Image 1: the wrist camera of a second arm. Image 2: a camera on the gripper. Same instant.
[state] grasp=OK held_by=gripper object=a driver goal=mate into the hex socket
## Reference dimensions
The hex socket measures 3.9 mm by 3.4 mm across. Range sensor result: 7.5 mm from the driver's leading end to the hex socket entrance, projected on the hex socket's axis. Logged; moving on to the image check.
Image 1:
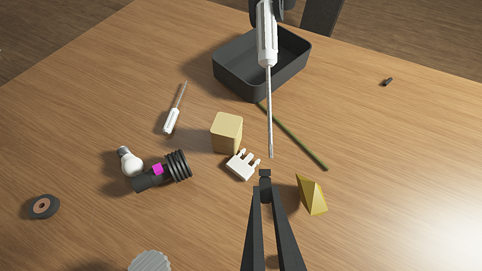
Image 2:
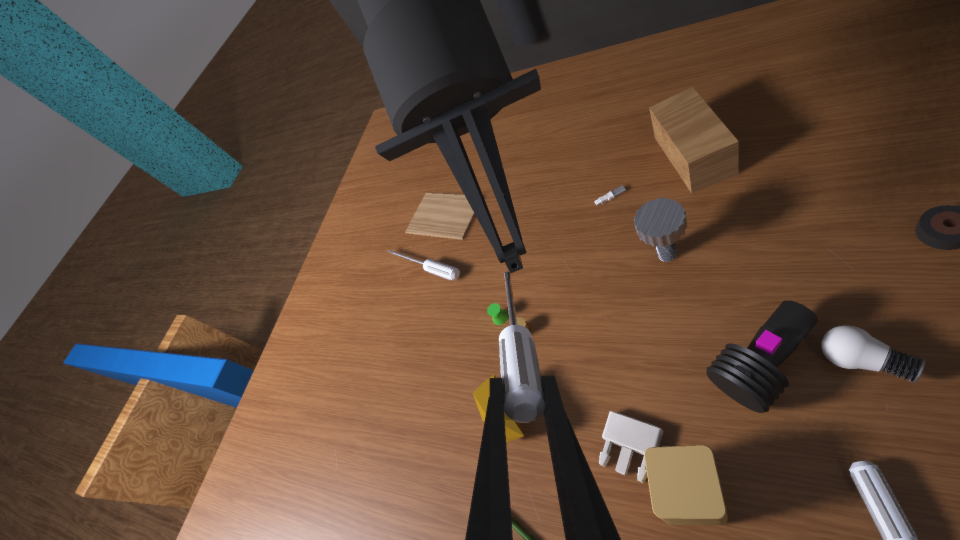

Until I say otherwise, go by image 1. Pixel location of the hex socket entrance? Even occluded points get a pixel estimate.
(264, 168)

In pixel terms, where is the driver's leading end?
(270, 158)

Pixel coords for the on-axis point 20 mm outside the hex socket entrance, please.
(263, 141)

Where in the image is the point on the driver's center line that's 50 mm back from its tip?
(268, 89)

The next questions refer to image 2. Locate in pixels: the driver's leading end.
(507, 273)

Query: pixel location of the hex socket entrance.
(514, 266)

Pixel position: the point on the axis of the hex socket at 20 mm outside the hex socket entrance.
(518, 284)

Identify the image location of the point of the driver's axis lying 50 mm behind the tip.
(512, 315)

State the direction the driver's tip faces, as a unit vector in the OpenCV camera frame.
[0.00, -0.39, 0.92]

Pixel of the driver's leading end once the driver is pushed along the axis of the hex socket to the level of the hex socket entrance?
(505, 267)

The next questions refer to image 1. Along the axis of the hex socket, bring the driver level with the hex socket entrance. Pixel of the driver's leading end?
(271, 168)

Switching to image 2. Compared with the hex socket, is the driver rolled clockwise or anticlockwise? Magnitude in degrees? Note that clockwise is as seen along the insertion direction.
Unclear from this view: probably between 7° clockwise and 39° anticlockwise. I'd look again from closer, or from another side.

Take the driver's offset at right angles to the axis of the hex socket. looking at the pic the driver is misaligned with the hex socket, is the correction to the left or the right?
to the right

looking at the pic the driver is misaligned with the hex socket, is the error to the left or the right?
to the left

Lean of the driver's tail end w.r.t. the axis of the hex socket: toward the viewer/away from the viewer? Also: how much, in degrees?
toward, 7°

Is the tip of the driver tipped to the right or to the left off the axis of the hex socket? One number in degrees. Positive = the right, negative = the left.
1

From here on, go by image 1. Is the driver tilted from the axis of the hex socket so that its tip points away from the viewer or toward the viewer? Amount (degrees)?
away, 7°

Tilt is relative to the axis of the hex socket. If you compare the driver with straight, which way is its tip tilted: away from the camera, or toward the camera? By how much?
Away from the camera, 7 degrees
